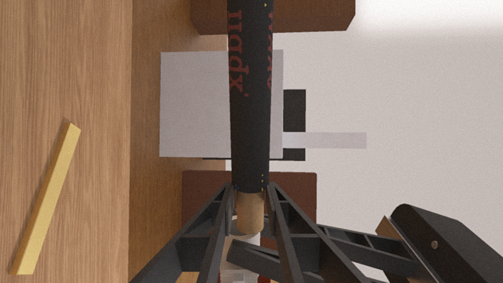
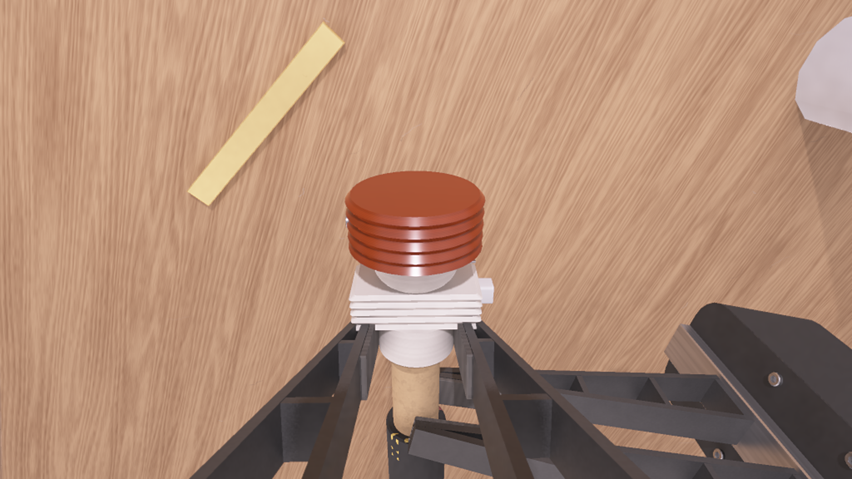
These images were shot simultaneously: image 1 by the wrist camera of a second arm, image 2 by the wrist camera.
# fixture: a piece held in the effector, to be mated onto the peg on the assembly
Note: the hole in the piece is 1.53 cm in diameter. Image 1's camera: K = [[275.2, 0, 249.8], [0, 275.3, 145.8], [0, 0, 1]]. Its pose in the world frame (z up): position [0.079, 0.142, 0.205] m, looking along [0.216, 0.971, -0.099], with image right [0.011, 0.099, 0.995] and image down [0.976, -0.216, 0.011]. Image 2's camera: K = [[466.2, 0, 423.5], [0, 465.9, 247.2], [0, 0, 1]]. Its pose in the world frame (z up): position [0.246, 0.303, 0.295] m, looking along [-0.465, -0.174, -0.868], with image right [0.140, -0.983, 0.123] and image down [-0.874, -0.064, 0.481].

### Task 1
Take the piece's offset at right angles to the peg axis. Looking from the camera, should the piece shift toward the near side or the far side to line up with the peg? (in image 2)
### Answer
Near side
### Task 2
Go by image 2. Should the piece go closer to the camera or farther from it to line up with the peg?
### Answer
Closer
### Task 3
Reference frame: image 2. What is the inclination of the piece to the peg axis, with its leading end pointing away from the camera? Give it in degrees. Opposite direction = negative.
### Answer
0.0
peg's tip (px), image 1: (250, 225)
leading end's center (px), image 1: (239, 226)
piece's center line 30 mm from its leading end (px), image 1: (240, 269)
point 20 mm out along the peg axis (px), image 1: (250, 255)
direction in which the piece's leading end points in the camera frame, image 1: [0.00, -0.94, -0.35]
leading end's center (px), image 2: (416, 342)
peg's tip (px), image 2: (415, 356)
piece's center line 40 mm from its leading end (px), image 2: (415, 223)
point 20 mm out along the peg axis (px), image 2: (414, 300)
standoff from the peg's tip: 0.4 mm
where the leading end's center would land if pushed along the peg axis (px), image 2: (416, 343)
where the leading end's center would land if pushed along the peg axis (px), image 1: (239, 226)
